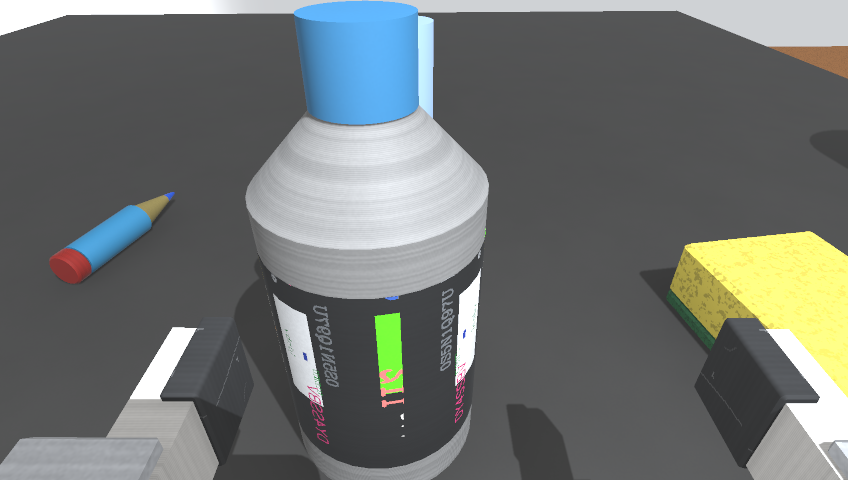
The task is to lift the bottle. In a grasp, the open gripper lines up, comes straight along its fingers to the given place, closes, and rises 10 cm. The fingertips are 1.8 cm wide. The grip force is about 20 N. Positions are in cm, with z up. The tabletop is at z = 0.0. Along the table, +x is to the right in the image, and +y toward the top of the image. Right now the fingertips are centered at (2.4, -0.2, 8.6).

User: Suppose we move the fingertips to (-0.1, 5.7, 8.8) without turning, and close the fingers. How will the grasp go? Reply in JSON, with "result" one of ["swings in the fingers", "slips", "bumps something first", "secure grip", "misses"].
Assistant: {"result": "secure grip"}

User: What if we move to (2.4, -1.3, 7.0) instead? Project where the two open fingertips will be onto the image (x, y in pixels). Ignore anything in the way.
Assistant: (246, 447) and (707, 448)

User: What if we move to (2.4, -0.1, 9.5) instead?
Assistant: (238, 319) and (719, 320)

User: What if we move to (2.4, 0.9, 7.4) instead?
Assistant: (269, 356) and (670, 357)
